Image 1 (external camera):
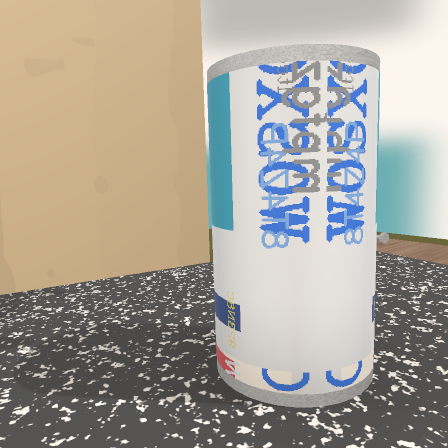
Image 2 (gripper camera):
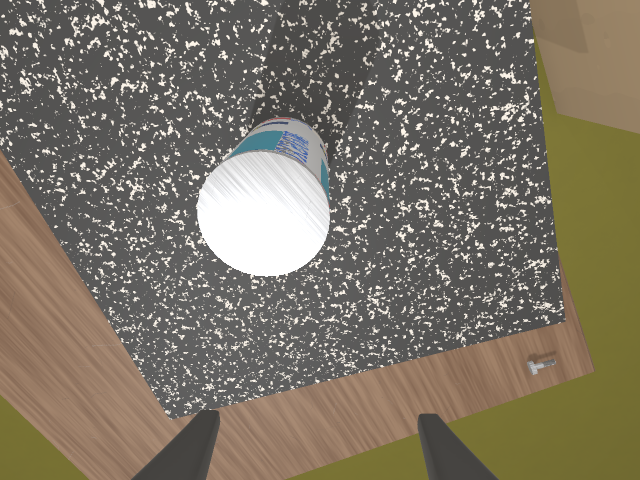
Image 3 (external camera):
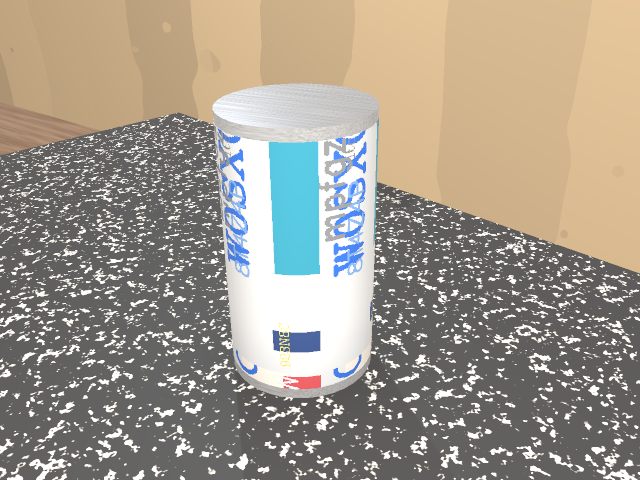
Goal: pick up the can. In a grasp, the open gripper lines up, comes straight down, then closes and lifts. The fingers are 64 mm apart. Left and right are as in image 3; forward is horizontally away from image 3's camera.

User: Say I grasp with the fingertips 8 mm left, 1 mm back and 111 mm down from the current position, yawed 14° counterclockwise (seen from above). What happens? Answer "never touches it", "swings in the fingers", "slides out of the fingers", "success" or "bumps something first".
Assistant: slides out of the fingers
